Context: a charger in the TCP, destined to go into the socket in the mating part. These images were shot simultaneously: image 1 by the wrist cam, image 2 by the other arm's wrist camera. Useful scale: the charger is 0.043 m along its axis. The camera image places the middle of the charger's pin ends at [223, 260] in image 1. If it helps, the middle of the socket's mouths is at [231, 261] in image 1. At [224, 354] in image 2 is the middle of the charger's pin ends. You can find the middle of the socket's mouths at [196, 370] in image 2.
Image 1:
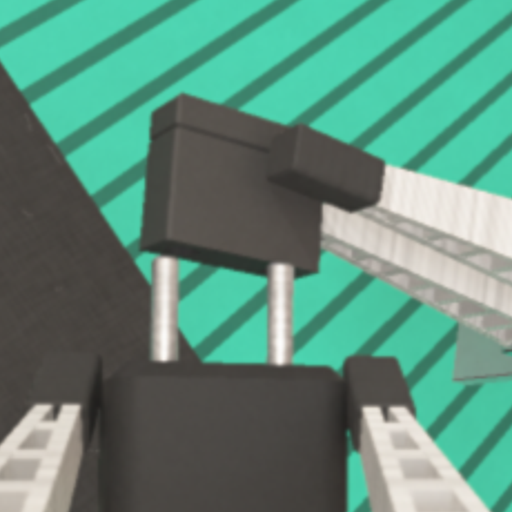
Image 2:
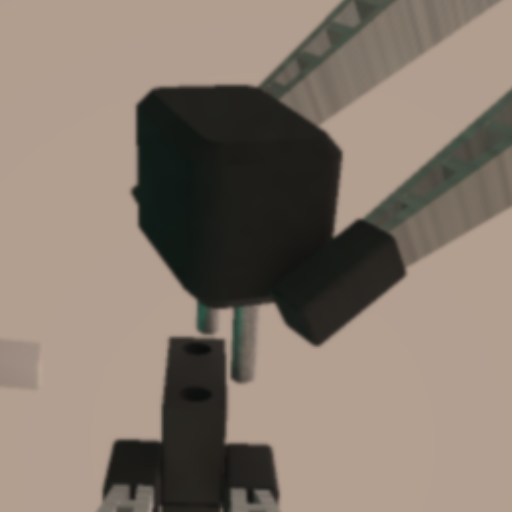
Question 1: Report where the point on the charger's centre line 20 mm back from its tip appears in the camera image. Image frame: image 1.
[222, 382]
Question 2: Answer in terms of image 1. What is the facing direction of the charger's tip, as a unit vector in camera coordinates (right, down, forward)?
[0.00, -0.99, 0.11]
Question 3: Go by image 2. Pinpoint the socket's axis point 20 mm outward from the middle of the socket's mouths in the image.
[200, 262]
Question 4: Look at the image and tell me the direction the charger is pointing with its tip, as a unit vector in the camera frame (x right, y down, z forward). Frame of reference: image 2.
[-0.06, 0.83, 0.56]
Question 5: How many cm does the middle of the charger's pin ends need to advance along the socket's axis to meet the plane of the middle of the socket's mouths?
0.15 cm
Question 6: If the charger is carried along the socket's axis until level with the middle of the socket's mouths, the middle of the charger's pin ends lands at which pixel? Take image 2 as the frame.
[223, 361]
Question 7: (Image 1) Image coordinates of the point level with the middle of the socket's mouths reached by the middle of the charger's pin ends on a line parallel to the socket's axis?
[224, 252]
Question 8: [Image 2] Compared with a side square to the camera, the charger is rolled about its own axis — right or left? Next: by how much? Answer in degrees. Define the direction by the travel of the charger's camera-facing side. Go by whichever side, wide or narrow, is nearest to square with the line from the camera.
21 deg right
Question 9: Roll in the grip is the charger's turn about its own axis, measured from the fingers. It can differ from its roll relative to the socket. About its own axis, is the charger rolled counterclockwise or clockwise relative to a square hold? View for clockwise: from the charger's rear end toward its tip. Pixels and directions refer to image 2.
clockwise
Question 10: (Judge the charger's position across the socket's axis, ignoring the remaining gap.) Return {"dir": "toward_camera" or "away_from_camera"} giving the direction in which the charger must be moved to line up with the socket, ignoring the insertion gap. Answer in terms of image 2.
{"dir": "toward_camera"}
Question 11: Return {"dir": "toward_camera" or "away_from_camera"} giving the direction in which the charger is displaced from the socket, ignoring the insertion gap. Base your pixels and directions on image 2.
{"dir": "away_from_camera"}
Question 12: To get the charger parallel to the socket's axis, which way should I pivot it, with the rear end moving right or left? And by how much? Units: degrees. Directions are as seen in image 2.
1 deg right
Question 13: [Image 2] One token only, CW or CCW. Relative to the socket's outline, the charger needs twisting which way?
CW
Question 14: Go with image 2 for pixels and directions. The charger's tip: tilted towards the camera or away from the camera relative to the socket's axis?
away
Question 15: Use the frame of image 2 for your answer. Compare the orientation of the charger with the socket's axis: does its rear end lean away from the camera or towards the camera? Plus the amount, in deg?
4 deg towards
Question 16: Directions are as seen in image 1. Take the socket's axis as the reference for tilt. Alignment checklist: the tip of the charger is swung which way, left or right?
left
